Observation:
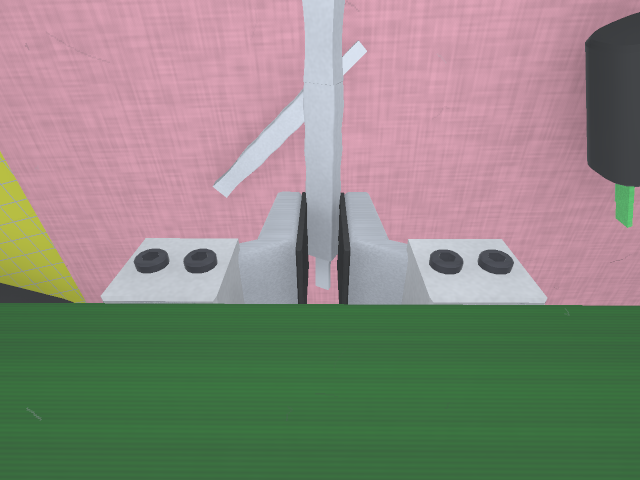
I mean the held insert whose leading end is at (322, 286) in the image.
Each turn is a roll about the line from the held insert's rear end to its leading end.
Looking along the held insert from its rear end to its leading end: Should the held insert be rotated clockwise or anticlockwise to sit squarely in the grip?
Anticlockwise
